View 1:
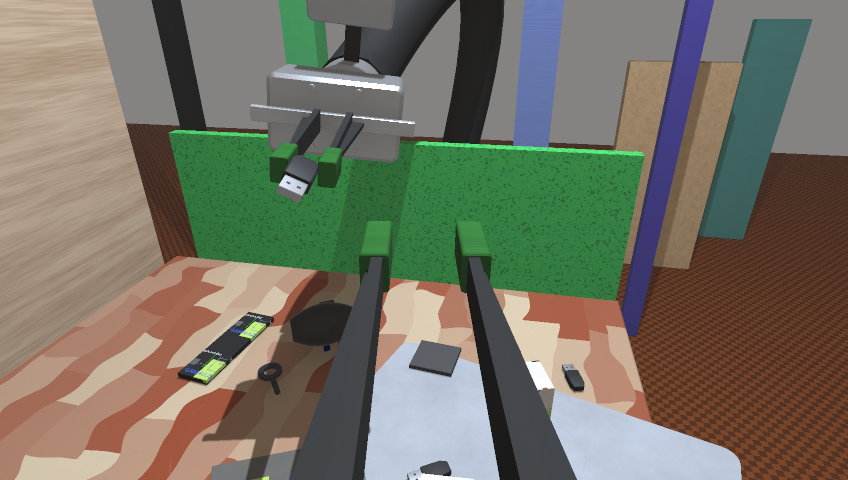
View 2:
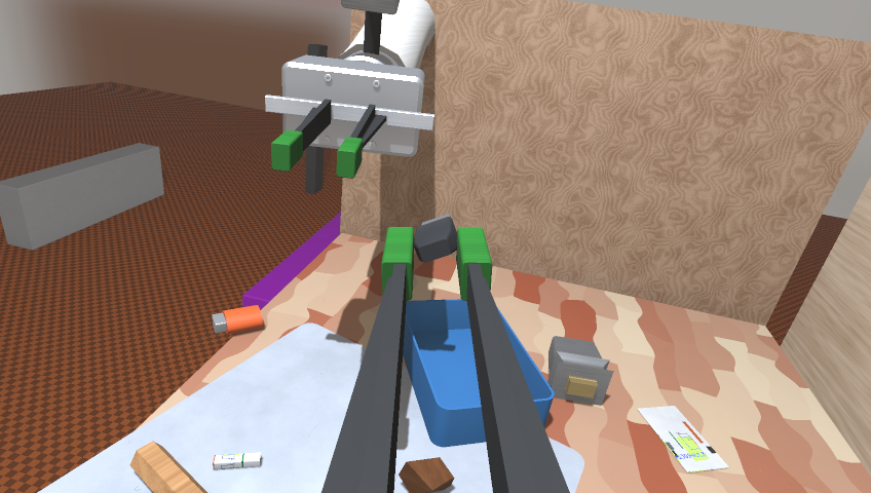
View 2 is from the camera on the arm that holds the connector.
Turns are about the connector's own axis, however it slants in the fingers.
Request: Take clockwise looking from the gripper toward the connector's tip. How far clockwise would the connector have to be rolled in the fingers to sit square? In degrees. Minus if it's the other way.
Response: 20
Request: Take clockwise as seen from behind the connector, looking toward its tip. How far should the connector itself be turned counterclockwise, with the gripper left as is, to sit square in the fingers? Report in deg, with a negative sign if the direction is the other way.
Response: -20
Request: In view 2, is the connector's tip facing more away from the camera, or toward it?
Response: Away
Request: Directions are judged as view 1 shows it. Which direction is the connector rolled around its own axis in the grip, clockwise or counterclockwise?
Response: Clockwise
